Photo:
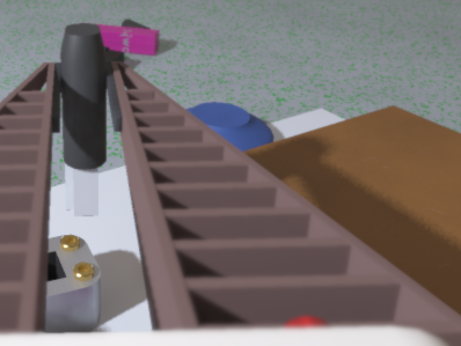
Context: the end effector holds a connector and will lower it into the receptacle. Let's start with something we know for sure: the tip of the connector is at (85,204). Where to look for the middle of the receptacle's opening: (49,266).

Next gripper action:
Tilt the connector's top 2° toward the camera, pivoting on its lower end. Turn it 17° counterclockwise, as seen from its top. Shift the connector 10.9 mm left and 8.0 mm away from the camera. Then guide it straight in.
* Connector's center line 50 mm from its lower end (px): (82,32)
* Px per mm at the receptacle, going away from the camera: 2.3
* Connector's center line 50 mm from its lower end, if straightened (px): (84,35)
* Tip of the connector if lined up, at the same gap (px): (47,189)
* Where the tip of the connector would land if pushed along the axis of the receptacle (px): (86,284)
